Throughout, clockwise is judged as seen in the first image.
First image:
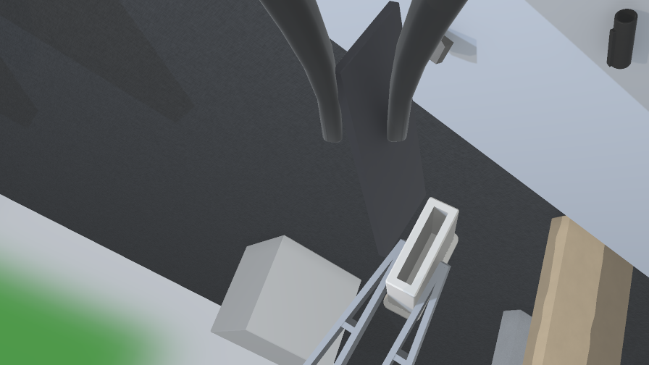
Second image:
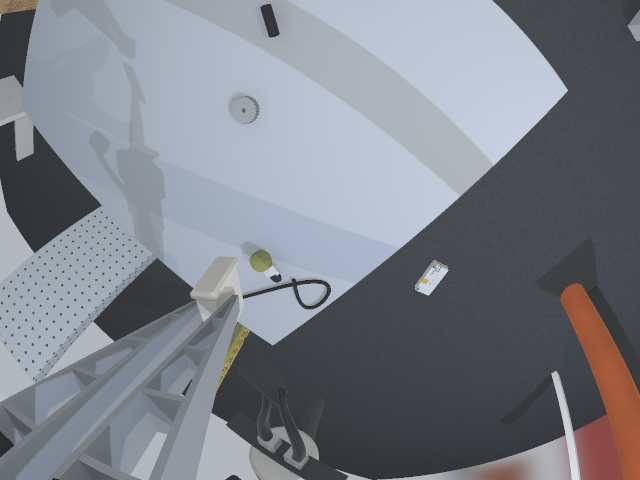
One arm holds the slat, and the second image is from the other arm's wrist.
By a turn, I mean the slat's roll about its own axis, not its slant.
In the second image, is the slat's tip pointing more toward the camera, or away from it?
toward
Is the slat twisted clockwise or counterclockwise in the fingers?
clockwise
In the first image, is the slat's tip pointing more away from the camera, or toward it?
away
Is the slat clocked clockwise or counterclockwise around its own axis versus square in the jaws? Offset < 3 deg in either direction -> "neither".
clockwise
